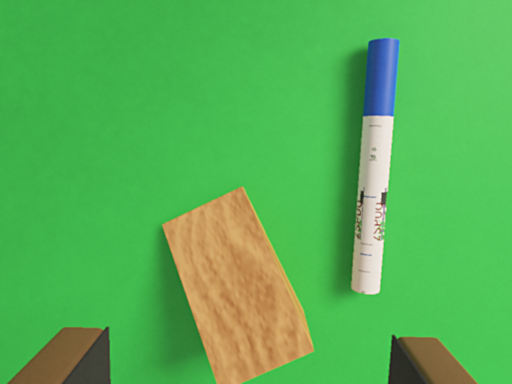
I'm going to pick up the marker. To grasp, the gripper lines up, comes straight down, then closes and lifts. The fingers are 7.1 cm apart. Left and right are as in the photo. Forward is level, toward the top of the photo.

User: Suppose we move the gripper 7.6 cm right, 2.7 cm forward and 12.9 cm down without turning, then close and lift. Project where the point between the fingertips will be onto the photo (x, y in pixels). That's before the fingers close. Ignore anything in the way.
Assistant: (386, 187)

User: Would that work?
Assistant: Yes.

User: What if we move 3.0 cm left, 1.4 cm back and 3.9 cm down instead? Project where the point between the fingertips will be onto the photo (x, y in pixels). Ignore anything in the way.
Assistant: (168, 333)

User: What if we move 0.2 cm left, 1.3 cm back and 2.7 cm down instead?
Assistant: (246, 350)

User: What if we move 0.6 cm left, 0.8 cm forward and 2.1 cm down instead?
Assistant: (232, 294)

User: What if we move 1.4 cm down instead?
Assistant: (249, 332)

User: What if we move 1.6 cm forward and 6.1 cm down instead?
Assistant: (252, 237)
